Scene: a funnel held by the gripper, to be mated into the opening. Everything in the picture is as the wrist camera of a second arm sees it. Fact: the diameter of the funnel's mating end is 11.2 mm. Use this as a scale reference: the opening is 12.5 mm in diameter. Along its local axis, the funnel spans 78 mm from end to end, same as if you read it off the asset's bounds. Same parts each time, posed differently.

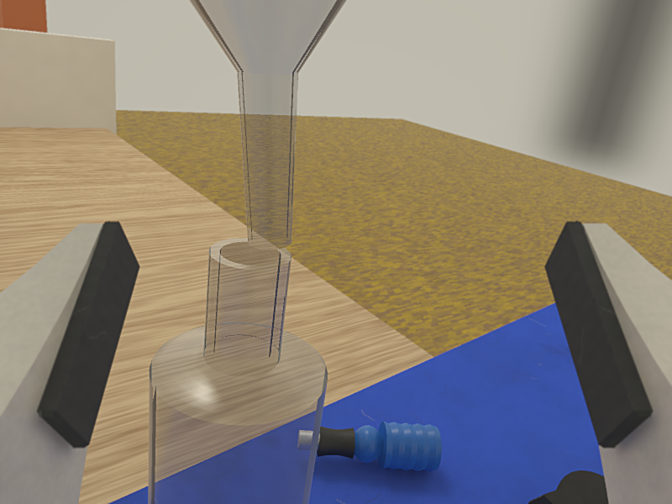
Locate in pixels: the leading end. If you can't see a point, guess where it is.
[269, 241]

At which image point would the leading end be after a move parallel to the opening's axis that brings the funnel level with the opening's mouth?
[268, 251]

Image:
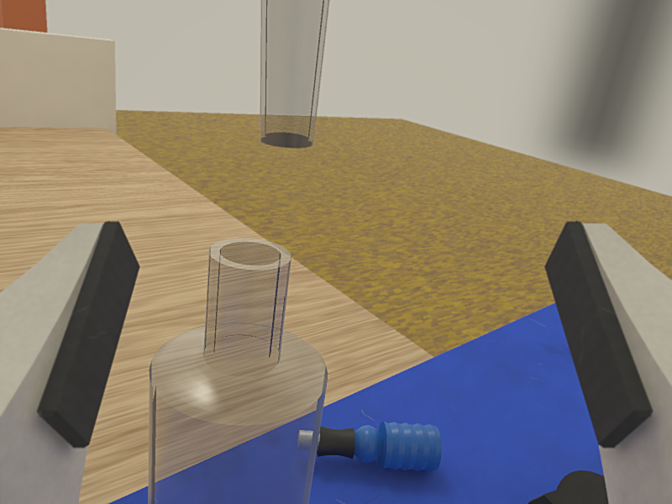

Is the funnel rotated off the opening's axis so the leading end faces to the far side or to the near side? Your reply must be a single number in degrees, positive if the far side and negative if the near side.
1

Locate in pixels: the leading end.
[286, 141]

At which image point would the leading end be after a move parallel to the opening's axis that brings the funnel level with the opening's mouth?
[272, 281]

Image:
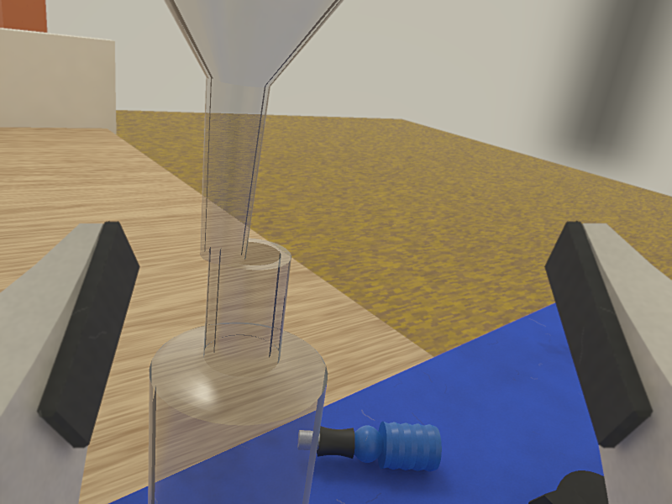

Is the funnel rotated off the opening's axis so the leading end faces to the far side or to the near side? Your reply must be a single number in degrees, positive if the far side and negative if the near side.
1

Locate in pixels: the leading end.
[223, 255]

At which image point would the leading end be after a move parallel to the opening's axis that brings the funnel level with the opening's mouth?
[223, 256]

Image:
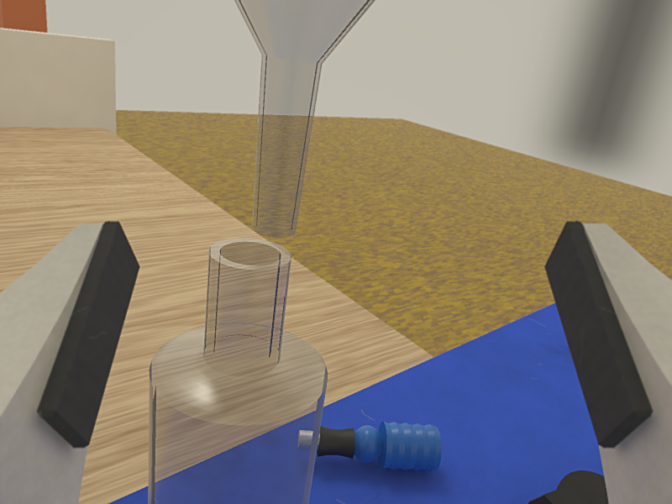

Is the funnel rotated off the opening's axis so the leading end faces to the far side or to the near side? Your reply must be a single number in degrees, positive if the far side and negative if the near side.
0

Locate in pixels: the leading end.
[273, 229]

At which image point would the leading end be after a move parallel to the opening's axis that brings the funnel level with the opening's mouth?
[271, 251]

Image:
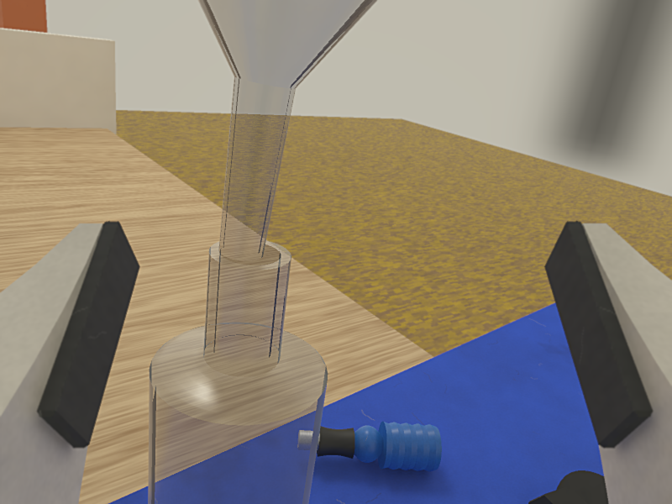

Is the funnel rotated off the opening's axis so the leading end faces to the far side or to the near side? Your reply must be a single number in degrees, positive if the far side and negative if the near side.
-1

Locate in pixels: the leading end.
[241, 252]

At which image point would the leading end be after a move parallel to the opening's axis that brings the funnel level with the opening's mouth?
[240, 254]

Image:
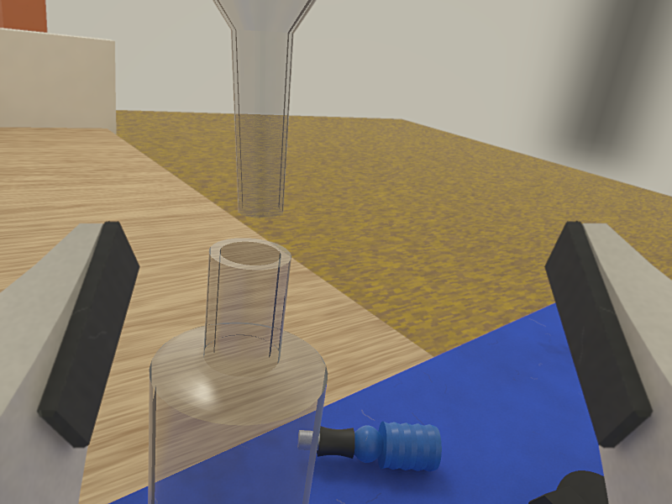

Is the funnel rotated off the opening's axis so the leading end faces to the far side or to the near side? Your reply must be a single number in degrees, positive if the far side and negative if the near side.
-2

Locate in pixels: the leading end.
[260, 211]

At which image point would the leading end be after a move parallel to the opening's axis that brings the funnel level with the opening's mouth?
[257, 252]
